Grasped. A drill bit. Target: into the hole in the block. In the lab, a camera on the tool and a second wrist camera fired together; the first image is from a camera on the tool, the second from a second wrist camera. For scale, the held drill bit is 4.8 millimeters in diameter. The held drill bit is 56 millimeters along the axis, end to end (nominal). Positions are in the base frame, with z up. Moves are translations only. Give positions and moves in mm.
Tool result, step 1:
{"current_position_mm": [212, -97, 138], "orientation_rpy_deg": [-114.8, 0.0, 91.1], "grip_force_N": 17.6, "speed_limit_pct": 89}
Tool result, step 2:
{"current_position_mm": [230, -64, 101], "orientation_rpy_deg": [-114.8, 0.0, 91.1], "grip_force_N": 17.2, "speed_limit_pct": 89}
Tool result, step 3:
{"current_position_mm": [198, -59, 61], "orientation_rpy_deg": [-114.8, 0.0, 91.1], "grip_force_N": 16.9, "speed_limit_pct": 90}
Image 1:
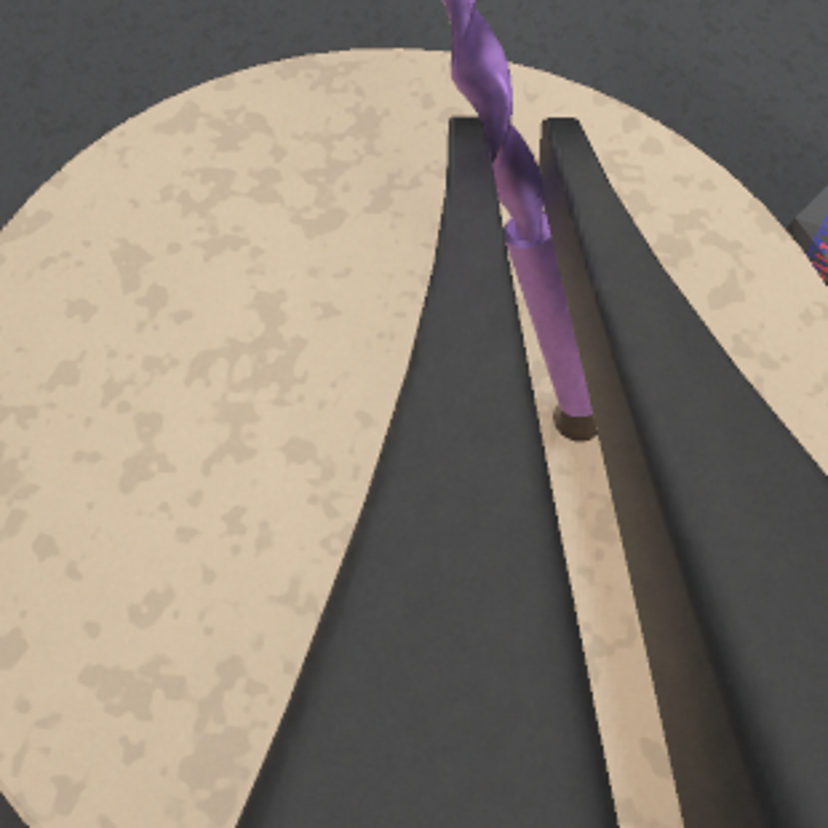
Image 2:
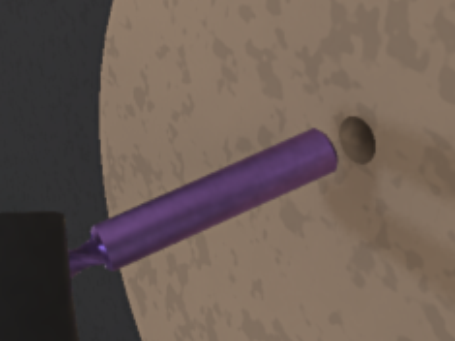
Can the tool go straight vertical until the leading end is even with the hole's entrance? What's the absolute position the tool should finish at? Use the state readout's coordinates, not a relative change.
[198, -59, 57]
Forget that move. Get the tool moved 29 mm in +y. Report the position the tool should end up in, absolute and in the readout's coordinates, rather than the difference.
[198, -30, 61]
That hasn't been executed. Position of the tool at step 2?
[230, -64, 101]
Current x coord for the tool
198
